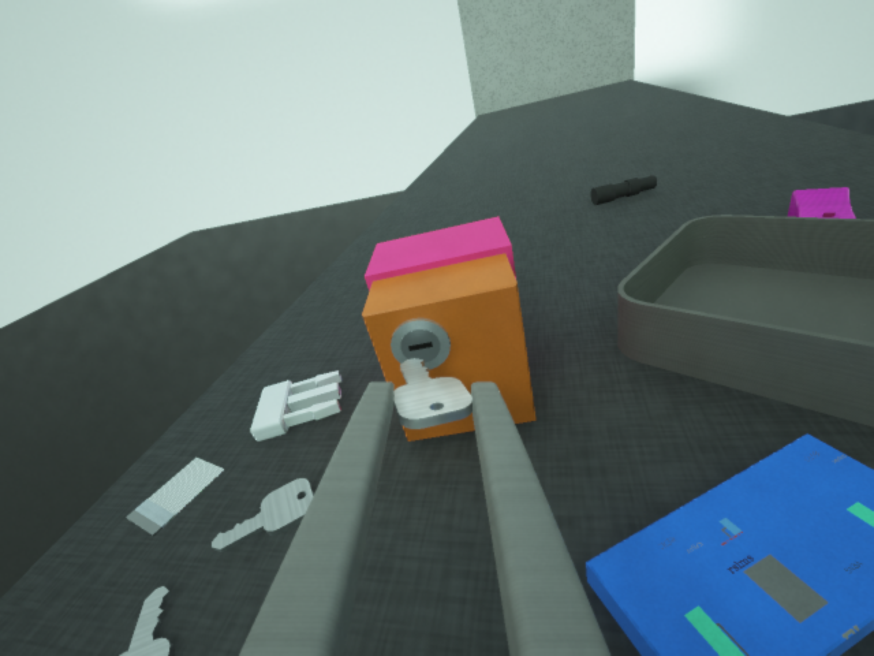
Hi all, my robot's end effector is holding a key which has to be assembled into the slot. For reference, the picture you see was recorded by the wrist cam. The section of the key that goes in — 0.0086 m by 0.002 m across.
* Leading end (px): (411, 361)
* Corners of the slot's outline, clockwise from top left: (408, 346), (431, 341), (433, 346), (409, 351)
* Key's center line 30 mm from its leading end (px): (432, 401)
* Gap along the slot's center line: 1.0 cm
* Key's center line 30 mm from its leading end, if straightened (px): (405, 422)
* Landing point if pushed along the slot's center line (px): (412, 346)
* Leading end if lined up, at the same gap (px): (419, 362)
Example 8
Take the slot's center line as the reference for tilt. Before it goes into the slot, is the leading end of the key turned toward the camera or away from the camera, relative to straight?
away
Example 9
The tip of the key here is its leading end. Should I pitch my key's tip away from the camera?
No.
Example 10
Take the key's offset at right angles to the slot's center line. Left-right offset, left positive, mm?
3 mm
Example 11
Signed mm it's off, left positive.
3 mm
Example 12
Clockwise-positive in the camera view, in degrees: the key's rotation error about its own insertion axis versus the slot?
8°
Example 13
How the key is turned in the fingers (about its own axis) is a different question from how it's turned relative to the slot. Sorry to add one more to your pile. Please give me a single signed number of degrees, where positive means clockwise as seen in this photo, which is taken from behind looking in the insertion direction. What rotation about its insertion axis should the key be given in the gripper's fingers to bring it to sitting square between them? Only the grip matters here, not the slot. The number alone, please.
6
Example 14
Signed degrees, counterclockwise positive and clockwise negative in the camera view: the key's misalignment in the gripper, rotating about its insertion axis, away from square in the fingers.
6°
